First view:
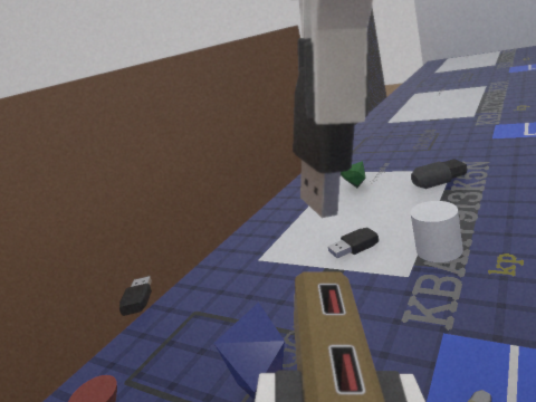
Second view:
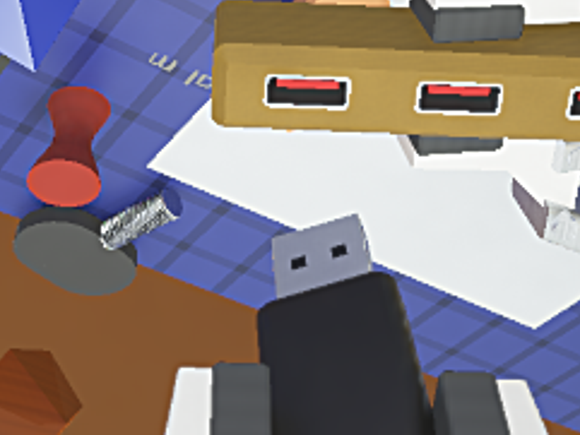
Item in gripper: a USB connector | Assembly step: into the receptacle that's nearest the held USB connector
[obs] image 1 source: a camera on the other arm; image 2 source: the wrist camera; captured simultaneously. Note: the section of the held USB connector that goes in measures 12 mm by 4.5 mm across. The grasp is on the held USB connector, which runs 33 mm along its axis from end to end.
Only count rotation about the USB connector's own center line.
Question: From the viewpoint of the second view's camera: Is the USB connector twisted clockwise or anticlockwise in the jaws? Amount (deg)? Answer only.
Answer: Anticlockwise, 21°
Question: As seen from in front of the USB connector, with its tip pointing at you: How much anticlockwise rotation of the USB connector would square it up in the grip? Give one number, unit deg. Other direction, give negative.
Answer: 21
